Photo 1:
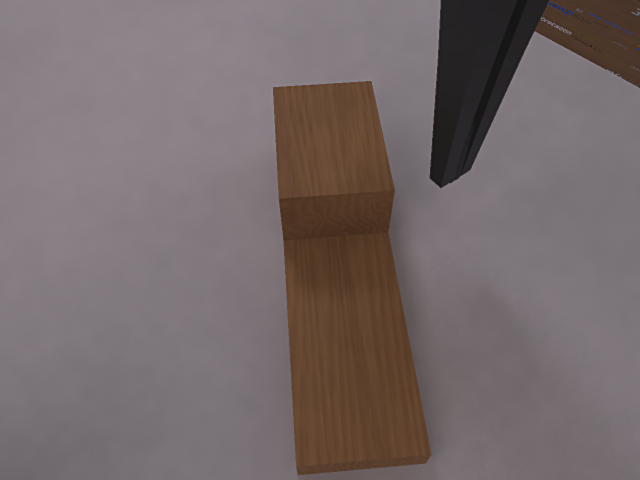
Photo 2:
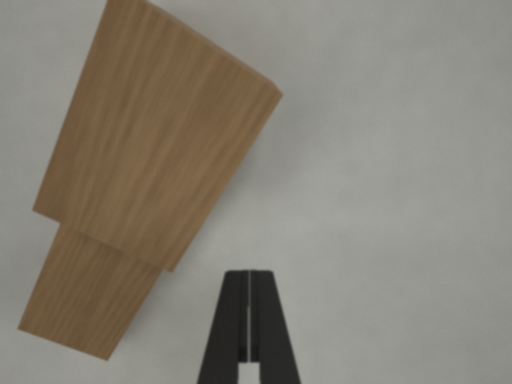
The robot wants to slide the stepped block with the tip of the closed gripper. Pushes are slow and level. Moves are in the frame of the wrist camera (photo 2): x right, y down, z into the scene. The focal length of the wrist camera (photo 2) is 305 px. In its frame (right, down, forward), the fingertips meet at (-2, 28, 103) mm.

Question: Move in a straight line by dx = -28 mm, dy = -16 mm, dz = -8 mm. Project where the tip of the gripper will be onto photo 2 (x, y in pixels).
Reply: (159, 232)

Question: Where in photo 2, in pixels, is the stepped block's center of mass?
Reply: (142, 188)

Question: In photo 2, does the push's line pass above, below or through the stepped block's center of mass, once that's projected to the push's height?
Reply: Through it

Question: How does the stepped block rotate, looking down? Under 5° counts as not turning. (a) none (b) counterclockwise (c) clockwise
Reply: a

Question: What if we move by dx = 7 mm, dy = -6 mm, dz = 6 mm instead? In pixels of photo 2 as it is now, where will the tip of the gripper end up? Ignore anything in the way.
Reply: (270, 255)
